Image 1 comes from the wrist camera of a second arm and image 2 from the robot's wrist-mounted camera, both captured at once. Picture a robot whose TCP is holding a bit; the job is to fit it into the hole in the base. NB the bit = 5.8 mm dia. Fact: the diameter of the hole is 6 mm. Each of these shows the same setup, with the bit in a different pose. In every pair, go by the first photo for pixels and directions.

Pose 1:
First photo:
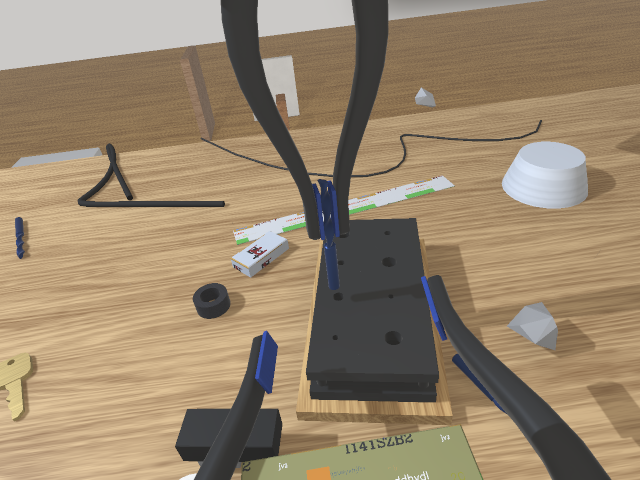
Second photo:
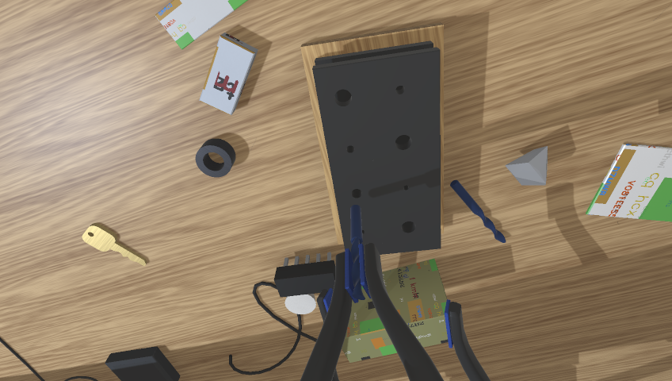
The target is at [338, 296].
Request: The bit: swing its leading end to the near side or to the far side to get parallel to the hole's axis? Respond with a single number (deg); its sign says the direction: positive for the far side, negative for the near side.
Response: 0

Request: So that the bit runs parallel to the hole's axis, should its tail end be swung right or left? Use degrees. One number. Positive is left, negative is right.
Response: 0

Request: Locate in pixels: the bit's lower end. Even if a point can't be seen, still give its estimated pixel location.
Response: [334, 286]

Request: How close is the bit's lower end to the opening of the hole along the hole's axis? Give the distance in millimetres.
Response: 10.1 mm

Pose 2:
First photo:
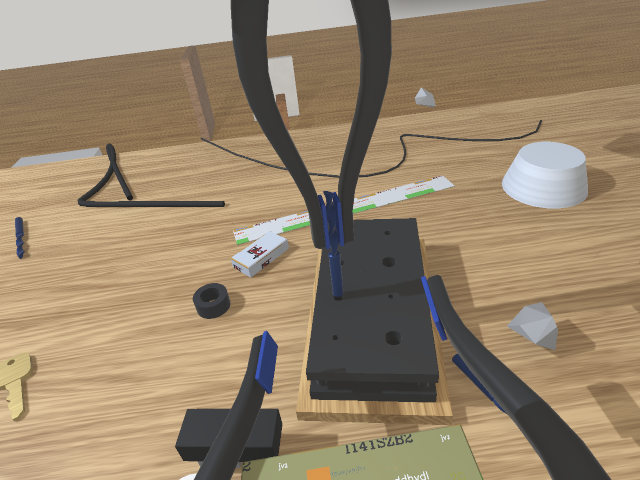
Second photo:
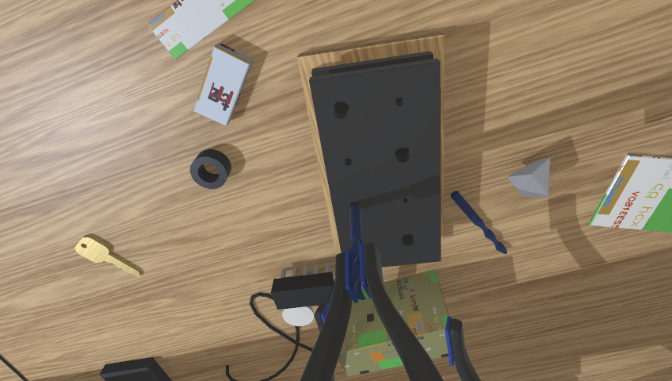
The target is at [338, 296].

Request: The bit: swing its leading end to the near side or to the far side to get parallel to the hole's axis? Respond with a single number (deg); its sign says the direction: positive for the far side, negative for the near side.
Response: 0

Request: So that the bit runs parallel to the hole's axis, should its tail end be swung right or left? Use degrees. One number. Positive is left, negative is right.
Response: 0

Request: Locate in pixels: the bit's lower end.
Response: [338, 293]

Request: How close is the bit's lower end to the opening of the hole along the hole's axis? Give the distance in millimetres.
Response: 2.2 mm

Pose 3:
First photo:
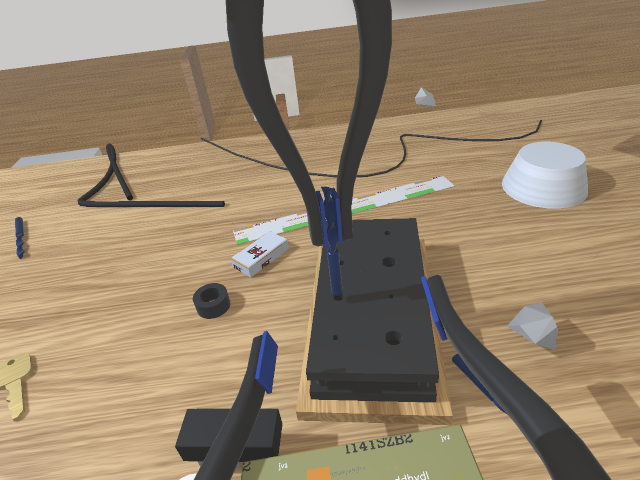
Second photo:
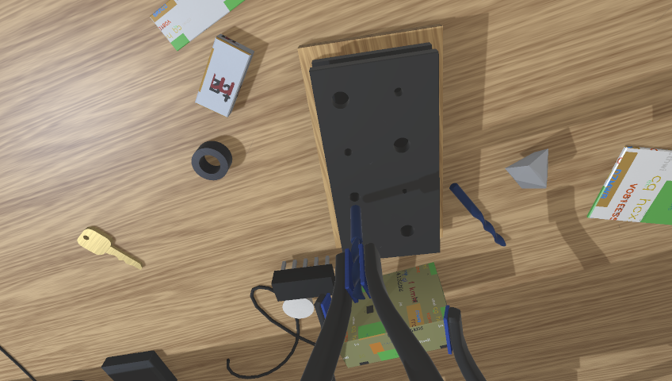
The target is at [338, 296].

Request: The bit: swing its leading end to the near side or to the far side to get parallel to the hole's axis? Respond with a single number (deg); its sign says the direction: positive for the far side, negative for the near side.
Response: 0

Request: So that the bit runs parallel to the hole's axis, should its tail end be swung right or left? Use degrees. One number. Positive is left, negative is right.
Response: 0

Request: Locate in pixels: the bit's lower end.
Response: [337, 292]

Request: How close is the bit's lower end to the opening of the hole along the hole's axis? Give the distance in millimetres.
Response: 6.6 mm

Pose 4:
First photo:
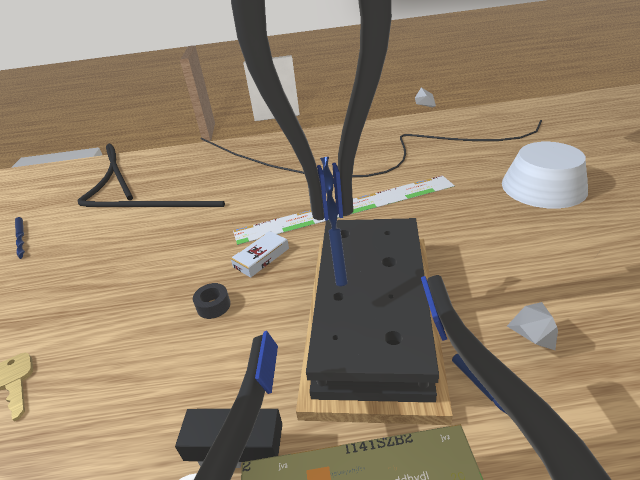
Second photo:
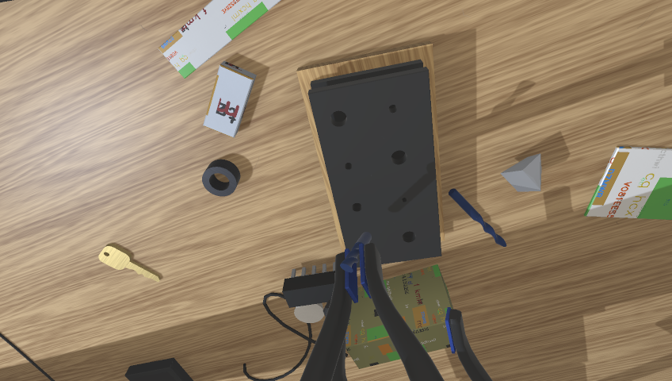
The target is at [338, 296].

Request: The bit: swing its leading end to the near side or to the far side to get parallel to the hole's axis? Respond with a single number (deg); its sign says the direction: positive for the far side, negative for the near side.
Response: 29

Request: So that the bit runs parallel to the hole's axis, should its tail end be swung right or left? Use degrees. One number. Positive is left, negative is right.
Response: -2

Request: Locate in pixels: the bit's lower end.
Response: [341, 285]

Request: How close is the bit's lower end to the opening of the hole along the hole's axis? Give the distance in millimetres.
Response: 17.0 mm

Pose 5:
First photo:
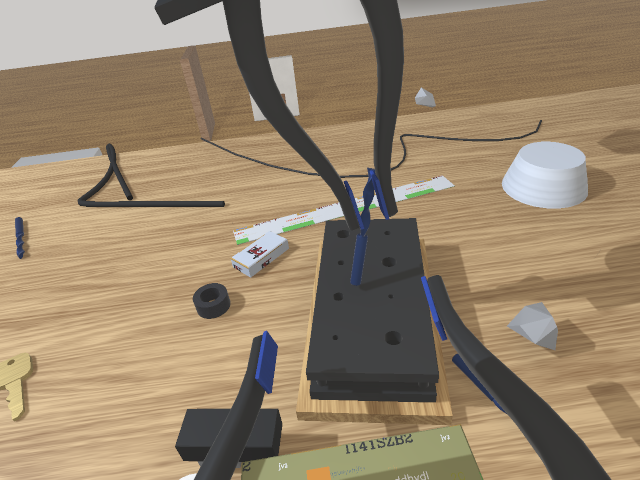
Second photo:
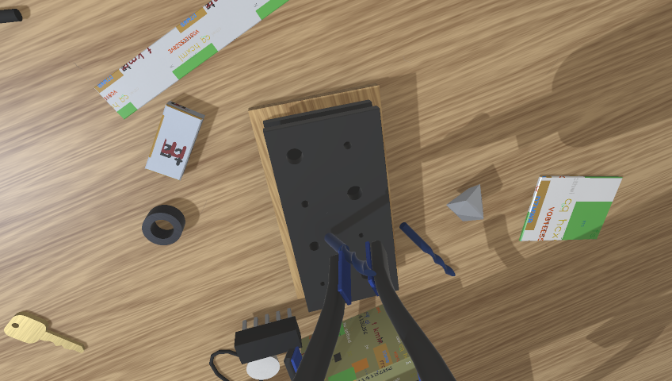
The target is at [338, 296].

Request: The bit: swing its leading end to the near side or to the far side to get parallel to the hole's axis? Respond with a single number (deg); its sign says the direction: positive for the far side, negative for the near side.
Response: 16

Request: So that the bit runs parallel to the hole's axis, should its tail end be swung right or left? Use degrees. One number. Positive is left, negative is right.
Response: 11

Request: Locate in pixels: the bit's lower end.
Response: [355, 283]

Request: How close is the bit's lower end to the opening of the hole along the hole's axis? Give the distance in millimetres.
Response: 3.8 mm

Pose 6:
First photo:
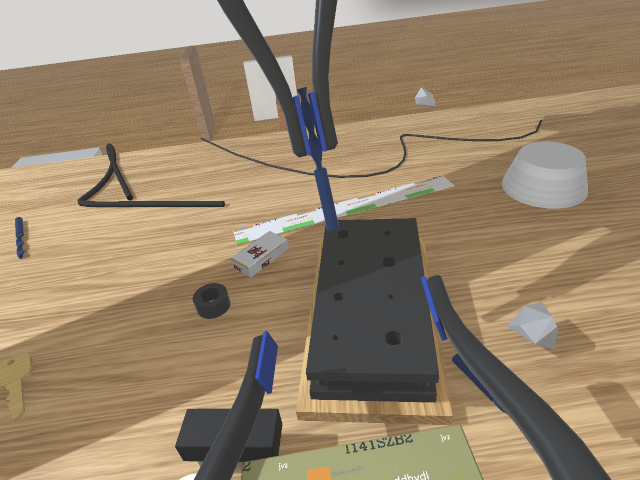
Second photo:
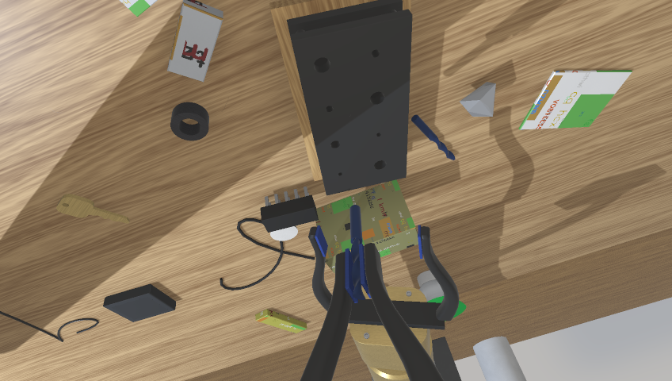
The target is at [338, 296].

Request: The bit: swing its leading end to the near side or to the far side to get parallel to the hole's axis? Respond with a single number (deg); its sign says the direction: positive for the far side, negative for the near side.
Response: 20

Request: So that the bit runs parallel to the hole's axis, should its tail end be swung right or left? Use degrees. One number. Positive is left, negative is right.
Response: -7

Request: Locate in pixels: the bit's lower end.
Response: [333, 228]

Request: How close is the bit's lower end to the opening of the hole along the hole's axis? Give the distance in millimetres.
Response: 47.8 mm
